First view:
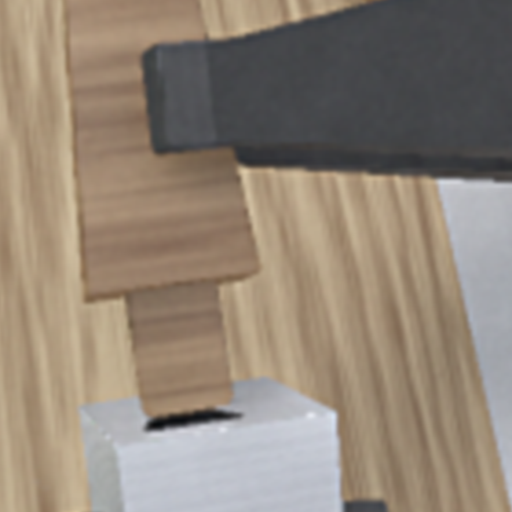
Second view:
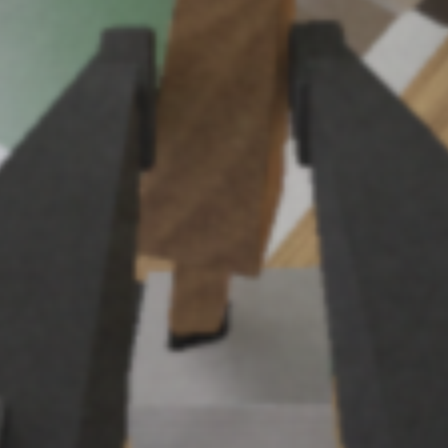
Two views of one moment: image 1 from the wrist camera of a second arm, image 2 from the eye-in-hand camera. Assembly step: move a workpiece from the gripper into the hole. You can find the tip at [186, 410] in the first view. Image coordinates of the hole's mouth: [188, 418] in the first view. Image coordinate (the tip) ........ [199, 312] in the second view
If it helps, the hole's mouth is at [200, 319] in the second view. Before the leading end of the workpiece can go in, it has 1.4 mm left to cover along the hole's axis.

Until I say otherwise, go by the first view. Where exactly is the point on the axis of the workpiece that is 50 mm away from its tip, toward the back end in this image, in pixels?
[138, 84]

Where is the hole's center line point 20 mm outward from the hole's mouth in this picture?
[175, 291]

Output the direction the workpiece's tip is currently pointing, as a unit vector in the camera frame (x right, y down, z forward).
[0.15, 0.98, 0.13]

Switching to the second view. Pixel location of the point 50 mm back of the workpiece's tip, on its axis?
[230, 49]

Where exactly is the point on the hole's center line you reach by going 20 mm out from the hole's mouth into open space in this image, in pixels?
[187, 221]

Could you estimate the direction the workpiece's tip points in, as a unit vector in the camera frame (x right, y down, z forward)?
[-0.08, 0.88, 0.47]

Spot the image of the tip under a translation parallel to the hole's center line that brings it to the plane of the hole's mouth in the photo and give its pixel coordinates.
[200, 318]

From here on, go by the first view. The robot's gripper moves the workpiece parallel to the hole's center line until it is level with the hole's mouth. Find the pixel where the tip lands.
[187, 418]

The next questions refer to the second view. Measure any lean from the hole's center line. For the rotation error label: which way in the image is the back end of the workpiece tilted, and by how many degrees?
Right, 11°

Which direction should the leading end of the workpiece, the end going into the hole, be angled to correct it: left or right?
right

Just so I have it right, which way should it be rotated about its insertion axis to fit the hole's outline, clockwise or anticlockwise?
Anticlockwise

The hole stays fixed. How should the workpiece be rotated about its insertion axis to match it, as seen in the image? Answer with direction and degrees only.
counterclockwise 8 degrees

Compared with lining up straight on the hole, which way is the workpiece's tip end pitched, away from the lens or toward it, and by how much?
Away from the lens, 2°

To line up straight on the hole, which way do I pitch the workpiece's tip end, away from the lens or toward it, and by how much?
Toward the lens, 2°
